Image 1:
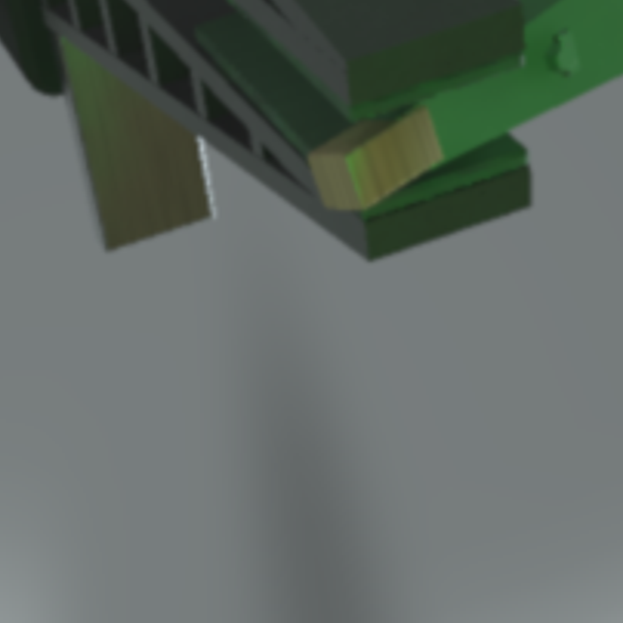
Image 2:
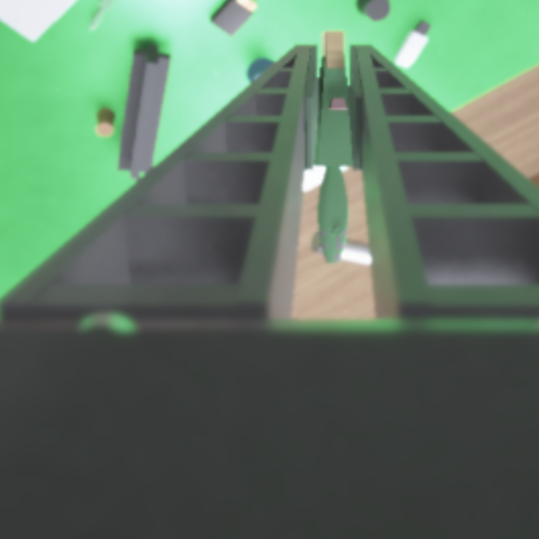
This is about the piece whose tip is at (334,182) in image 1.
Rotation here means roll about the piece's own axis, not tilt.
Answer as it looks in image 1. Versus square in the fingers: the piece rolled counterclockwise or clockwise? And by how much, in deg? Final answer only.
Counterclockwise, 17 degrees
